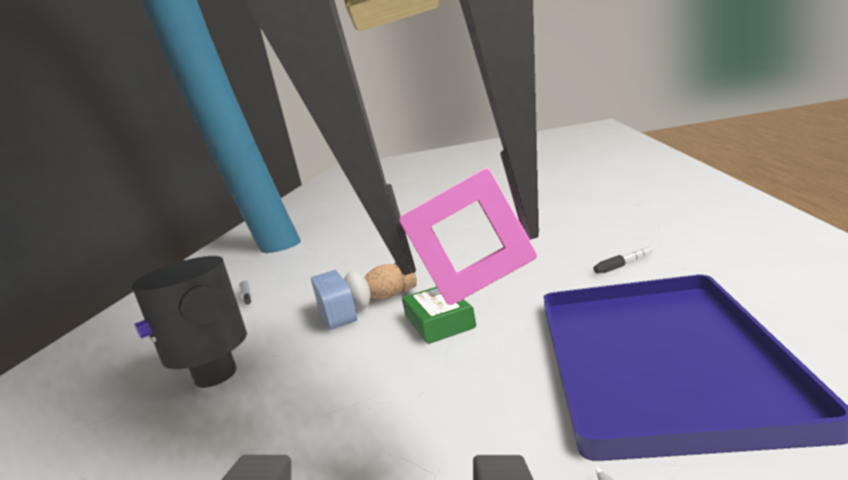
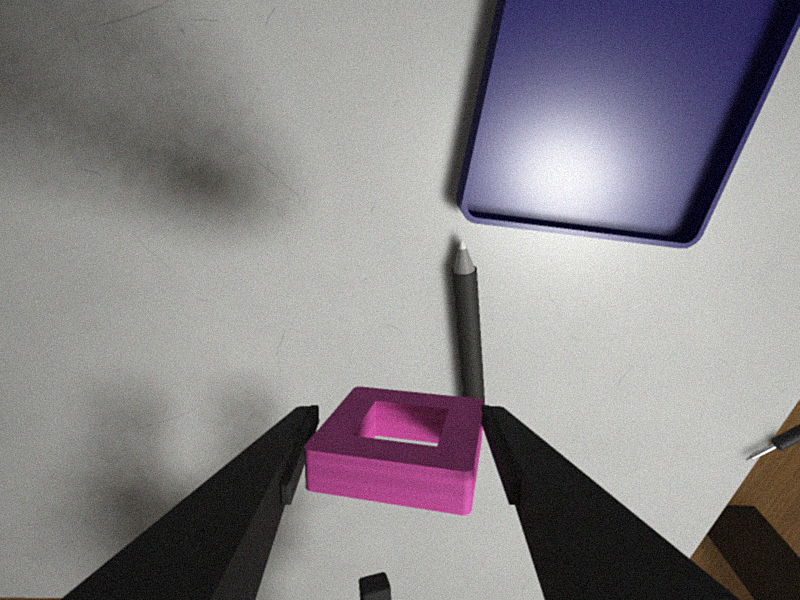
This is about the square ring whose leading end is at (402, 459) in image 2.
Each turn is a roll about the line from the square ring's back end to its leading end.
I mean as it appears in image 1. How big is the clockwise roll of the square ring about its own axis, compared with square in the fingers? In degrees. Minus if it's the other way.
-13

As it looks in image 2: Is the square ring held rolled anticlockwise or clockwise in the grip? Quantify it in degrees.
clockwise, 13°

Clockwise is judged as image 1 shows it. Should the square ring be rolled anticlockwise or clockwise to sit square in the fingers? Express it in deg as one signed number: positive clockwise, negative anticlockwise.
13
